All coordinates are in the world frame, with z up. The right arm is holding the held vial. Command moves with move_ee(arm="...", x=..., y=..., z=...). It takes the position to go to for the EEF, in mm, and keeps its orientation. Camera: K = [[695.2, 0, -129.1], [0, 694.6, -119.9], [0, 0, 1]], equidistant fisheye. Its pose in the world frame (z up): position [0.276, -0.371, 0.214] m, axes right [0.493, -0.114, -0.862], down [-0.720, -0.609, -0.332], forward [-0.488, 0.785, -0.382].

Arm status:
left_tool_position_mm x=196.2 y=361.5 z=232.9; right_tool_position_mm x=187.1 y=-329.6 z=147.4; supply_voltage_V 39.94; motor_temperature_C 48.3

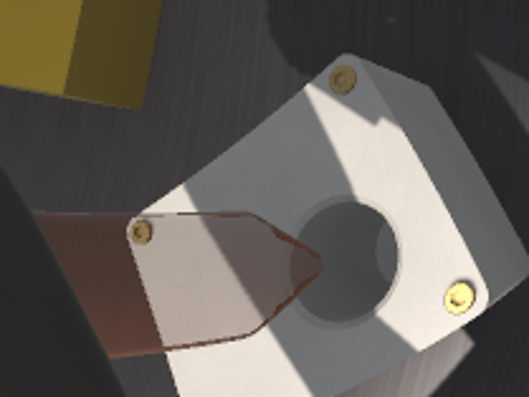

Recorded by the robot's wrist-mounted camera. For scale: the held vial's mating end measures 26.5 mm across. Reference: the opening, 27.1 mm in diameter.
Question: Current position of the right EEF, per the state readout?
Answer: x=187.1 y=-329.6 z=147.4
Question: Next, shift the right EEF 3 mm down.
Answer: move_ee(arm="right", x=187.1, y=-329.6, z=144.4)
